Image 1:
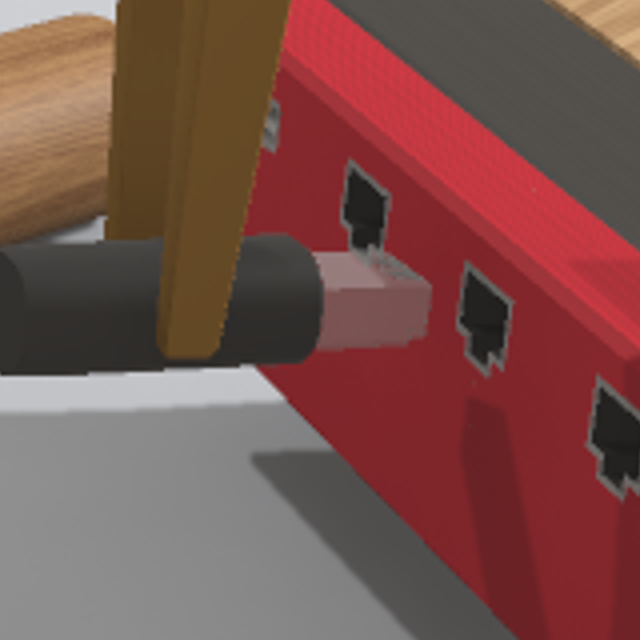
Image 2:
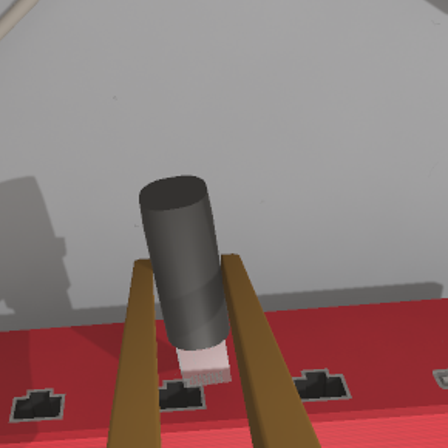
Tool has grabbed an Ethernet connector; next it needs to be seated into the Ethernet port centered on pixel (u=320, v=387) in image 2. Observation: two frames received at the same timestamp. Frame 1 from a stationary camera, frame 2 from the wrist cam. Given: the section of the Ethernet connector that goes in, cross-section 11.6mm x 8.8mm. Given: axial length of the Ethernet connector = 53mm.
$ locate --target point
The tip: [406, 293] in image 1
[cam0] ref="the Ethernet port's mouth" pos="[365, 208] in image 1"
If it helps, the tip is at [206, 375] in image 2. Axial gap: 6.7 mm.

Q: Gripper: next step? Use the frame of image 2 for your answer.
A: Tilt the Ethernet connector's rear end 6° to the right, pivoting on its tip. Shift the Ethernet connector 28 mm to the right and 5 mm further from the camera. Then push it straight in.
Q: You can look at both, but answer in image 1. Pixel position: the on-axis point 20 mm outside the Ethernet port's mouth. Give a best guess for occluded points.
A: [215, 209]
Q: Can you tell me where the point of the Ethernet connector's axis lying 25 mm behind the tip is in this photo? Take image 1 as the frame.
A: [218, 302]
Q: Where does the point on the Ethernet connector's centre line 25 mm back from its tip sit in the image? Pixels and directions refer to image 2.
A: [192, 297]
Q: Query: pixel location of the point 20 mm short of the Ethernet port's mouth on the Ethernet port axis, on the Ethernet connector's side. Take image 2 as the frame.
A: [324, 326]
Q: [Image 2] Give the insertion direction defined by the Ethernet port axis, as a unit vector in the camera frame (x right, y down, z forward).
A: [0.09, 0.85, 0.53]
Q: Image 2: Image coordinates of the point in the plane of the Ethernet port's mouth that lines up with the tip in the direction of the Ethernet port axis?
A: [207, 395]
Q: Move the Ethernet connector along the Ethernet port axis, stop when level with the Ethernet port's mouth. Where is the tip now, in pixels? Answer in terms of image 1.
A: [457, 293]
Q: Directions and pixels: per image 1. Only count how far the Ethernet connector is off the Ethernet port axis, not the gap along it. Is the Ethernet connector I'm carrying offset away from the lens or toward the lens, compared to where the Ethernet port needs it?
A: It's offset toward the lens.
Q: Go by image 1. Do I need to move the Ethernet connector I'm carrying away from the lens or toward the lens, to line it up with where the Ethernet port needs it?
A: I need to move it away from the lens.
